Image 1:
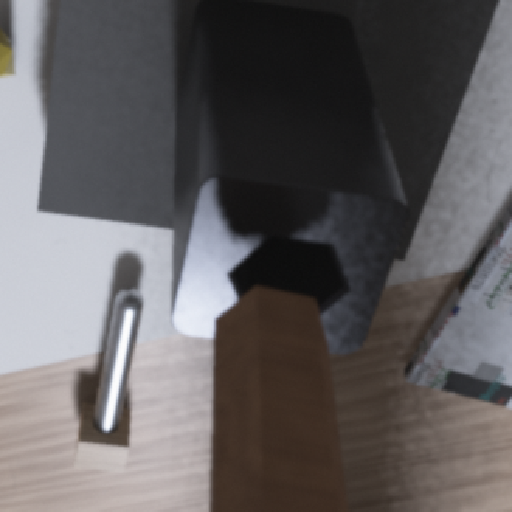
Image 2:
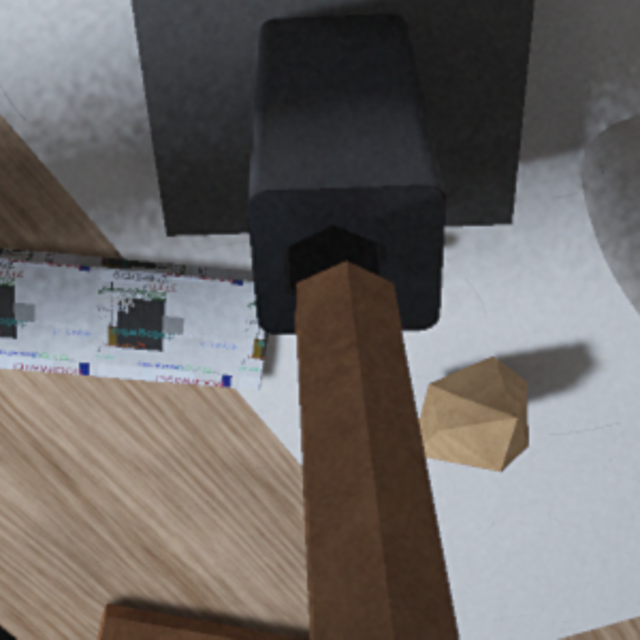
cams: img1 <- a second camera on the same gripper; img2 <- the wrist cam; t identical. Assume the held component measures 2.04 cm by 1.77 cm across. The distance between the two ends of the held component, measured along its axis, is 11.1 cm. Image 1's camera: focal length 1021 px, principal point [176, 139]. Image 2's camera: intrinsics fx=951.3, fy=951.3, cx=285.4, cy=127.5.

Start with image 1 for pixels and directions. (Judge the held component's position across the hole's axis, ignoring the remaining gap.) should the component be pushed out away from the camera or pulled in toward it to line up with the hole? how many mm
pushed out away from the camera, 3 mm
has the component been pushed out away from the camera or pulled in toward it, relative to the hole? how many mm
pulled in toward the camera, 3 mm
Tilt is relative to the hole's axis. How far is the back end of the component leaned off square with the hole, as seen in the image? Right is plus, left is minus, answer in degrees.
-2°
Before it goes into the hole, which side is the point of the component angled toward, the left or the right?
It's angled toward the right.
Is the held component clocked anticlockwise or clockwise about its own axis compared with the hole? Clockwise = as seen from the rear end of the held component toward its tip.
Clockwise
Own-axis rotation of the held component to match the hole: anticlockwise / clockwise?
Anticlockwise
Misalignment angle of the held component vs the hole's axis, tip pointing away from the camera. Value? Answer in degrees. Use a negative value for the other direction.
+3
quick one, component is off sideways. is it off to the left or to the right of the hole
to the left
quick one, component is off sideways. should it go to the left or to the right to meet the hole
to the right
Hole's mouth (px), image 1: [288, 282]
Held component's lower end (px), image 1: [271, 331]
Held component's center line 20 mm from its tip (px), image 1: [275, 416]
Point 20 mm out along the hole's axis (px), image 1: [298, 359]
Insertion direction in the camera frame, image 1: [0.01, -0.54, 0.84]
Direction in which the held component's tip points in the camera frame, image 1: [0.05, -0.51, 0.86]
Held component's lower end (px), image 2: [343, 305]
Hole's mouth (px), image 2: [334, 270]
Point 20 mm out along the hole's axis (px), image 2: [338, 342]
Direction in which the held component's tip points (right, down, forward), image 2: [-0.02, -0.50, 0.87]
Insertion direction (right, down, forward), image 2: [0.01, -0.54, 0.84]
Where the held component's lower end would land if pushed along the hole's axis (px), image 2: [340, 252]
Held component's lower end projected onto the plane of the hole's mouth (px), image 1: [265, 274]
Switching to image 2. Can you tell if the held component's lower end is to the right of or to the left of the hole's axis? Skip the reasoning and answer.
Right
